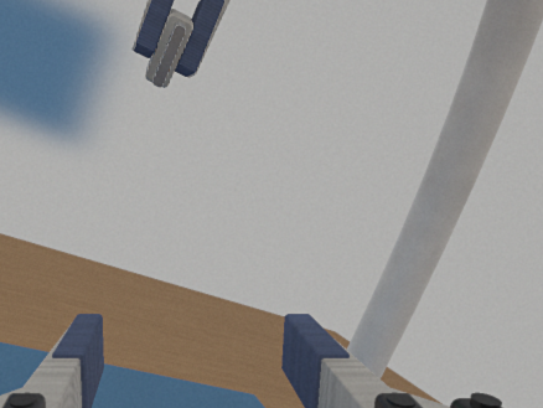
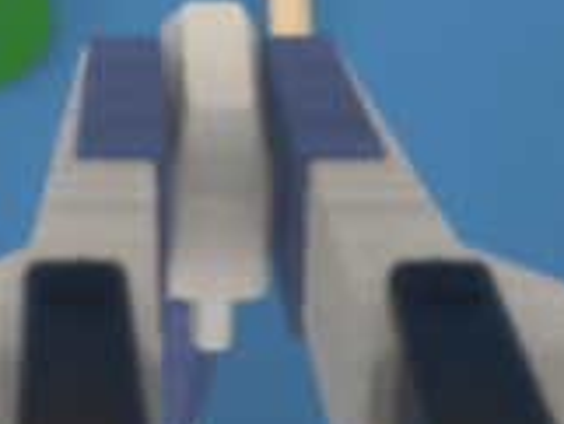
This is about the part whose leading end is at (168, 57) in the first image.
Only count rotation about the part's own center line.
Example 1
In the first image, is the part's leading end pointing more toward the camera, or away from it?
Toward
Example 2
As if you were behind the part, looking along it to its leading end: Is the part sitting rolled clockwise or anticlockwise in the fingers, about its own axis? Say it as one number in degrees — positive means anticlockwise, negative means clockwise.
0.0
